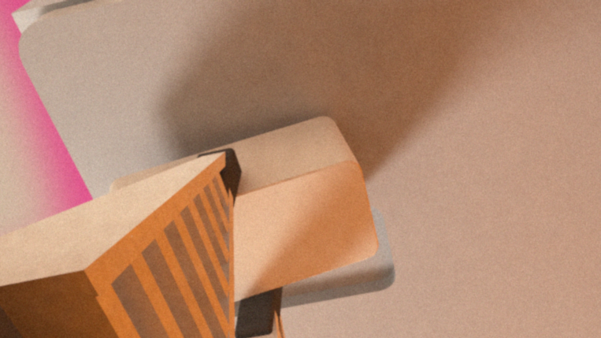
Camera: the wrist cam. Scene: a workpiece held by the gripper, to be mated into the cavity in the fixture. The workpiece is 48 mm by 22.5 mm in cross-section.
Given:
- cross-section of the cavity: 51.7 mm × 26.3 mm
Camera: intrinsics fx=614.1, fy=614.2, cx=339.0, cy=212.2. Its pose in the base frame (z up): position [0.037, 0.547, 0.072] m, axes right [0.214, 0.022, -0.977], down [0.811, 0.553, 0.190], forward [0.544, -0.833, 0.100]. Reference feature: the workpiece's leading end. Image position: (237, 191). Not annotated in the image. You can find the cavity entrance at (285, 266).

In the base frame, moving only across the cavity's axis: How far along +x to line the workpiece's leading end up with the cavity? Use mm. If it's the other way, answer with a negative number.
25.7

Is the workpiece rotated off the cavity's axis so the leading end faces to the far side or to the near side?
far side

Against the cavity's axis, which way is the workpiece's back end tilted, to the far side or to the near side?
near side

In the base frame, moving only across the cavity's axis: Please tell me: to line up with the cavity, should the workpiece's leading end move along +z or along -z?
-z

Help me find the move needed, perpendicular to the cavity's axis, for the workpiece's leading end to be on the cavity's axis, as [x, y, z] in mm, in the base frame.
[25.7, 0.0, -3.3]

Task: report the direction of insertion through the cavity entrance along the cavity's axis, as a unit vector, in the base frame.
[0.00, -1.00, 0.00]

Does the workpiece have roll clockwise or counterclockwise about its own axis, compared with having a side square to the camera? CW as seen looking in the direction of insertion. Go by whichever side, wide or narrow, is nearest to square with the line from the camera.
counterclockwise

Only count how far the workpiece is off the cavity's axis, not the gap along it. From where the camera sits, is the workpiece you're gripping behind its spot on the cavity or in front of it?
In front

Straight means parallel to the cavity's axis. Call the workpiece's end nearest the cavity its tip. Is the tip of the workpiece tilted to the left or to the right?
The tip is tilted to the left.

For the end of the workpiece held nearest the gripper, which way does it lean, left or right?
right

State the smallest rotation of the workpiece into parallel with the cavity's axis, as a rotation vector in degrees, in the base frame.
[12, 0, 0]

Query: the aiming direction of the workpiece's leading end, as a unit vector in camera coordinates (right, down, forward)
[-0.23, -0.51, 0.83]

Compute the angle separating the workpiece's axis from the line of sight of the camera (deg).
29

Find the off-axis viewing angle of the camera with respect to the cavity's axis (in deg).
39

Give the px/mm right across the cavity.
4.1

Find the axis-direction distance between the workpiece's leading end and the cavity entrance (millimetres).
5.1

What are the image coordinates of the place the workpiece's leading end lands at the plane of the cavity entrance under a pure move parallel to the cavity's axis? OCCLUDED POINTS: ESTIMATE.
(240, 179)
